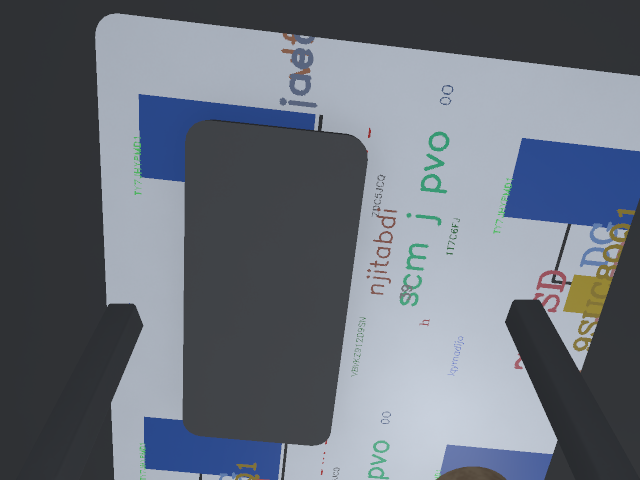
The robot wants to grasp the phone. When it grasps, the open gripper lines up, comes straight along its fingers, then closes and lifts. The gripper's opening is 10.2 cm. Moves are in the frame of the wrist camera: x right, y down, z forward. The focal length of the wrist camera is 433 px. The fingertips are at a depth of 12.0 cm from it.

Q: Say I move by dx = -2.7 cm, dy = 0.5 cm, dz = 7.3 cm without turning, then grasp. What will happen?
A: It's held firmly, and lifts cleanly.
